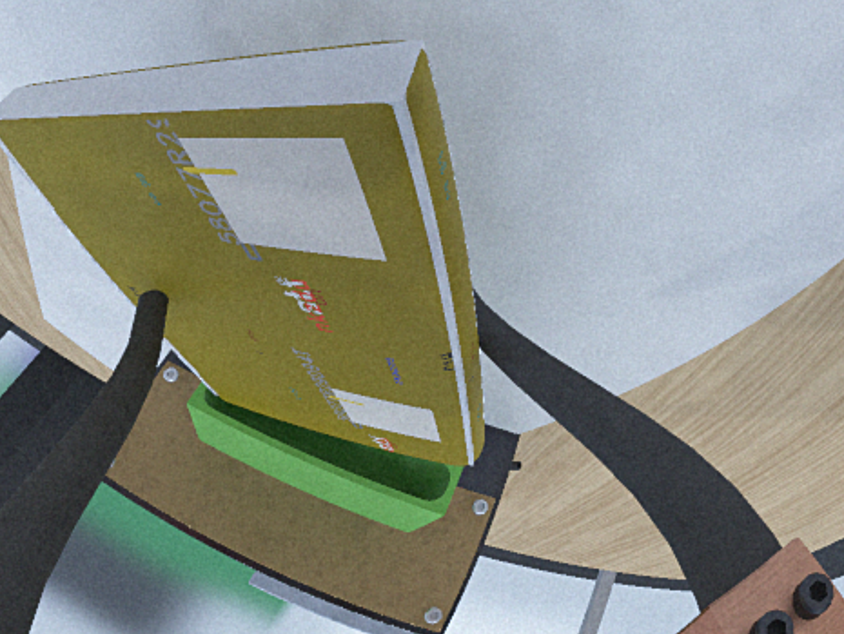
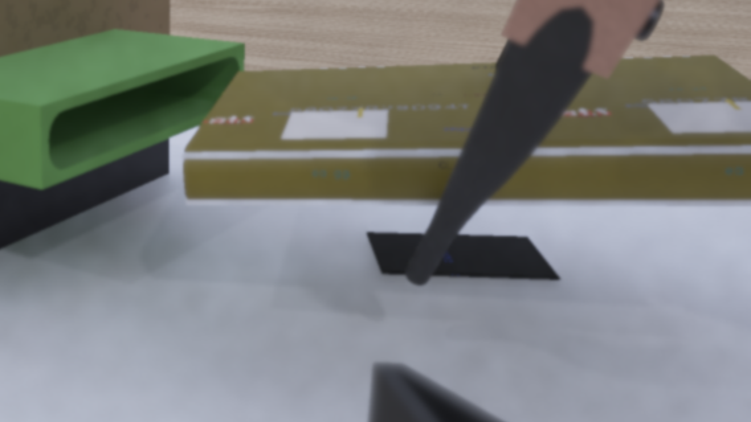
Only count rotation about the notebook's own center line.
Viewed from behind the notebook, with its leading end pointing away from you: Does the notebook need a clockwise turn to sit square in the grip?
no
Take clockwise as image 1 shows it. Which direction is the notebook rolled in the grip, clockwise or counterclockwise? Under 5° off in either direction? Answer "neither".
clockwise
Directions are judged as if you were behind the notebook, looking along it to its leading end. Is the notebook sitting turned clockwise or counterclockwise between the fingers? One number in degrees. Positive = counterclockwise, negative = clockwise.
-33
